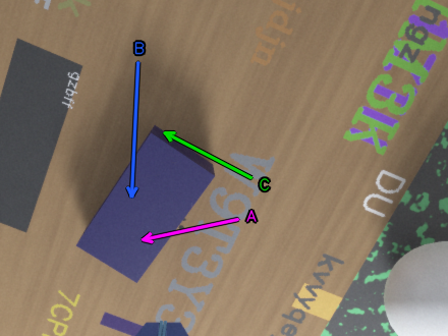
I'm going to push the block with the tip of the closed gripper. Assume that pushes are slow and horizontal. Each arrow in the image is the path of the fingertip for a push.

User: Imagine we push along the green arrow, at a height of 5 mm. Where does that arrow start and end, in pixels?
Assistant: From (251, 177) to (165, 132)

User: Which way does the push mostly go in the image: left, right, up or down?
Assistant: left

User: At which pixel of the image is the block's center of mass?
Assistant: (145, 204)

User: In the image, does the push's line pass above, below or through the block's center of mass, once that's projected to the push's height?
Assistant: Above it

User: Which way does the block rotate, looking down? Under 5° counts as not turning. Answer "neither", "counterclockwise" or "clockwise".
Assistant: counterclockwise
